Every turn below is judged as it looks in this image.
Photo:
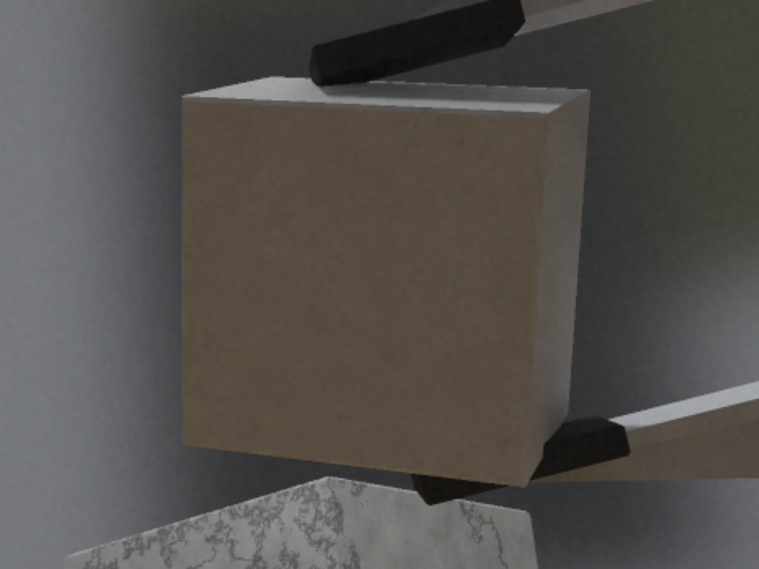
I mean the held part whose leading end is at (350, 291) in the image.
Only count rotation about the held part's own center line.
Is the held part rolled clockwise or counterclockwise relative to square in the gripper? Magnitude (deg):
clockwise, 19°

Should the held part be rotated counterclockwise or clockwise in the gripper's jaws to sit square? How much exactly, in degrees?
counterclockwise, 19°
